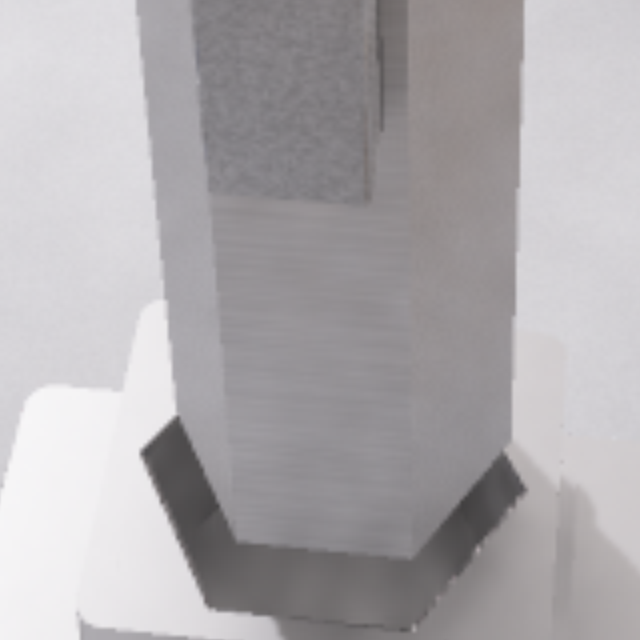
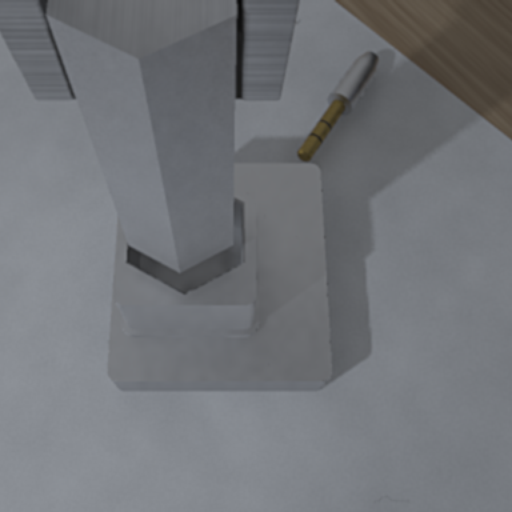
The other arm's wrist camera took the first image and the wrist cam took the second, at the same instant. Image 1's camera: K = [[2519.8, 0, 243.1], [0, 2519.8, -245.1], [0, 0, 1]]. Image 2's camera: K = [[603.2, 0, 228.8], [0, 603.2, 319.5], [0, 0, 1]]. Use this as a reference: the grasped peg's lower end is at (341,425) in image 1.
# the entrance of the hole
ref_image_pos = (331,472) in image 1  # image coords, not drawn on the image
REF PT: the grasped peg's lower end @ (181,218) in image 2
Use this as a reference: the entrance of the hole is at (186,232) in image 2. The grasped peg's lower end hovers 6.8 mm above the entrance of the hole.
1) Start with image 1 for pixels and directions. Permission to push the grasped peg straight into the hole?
Yes. It's lined up and straight, so slide it straight in.
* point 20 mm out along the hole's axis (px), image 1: (327,352)
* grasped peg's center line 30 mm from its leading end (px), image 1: (335,234)
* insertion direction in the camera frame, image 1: [0.04, 0.79, 0.61]
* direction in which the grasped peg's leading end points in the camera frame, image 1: [0.05, 0.79, 0.61]
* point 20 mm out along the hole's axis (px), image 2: (181,198)
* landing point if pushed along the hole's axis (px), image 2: (183,228)
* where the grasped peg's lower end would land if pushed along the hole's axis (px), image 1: (342,464)
